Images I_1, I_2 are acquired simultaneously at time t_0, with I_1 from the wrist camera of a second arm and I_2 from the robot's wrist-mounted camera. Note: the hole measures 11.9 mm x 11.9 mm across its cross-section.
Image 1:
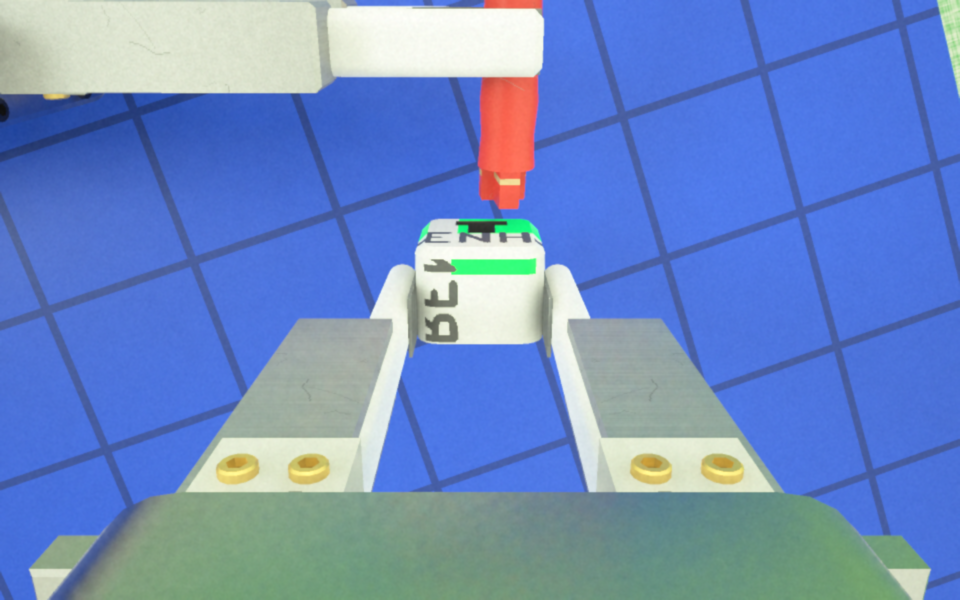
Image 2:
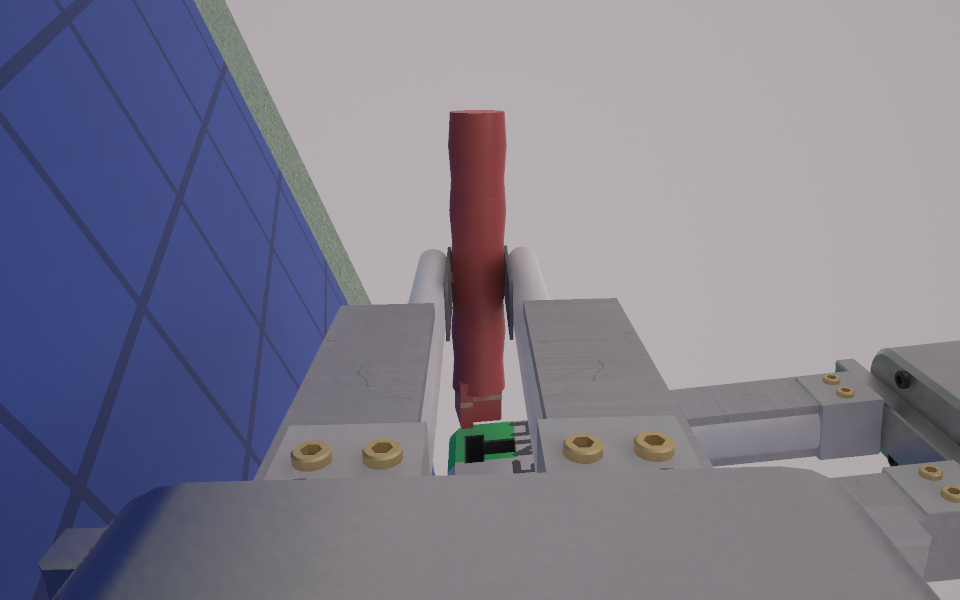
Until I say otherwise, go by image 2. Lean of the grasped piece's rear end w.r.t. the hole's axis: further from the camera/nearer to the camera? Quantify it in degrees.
further, 1°
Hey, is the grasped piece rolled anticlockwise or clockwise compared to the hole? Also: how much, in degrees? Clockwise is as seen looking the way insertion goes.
anticlockwise, 9°
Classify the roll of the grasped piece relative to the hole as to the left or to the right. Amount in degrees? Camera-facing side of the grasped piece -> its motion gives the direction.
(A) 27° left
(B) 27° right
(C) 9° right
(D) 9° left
C
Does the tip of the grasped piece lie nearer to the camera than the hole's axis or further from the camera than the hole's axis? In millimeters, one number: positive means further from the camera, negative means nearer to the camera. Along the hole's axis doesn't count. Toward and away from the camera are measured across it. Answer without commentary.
5.6
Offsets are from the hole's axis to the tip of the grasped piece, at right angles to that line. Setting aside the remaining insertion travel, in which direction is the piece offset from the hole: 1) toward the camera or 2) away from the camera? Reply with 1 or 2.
2
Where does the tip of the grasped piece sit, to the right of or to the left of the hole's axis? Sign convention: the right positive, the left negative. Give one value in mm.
-1.9
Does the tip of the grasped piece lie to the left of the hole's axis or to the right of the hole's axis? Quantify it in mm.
left, 1.9 mm
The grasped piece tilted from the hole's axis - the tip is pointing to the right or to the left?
left
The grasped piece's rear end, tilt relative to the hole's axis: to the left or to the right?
right
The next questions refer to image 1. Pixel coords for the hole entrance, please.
(481, 226)
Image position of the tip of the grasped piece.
(504, 202)
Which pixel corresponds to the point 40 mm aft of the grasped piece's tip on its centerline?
(512, 23)
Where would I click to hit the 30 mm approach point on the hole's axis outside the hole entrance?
(481, 96)
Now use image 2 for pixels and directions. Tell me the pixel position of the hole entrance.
(489, 447)
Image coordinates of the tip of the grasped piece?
(478, 417)
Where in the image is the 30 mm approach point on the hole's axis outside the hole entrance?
(477, 335)
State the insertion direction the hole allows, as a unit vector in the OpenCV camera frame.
[0.10, 0.94, 0.34]
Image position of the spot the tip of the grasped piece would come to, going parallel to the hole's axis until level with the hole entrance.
(481, 436)
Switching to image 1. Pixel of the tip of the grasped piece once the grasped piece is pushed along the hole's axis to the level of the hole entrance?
(504, 224)
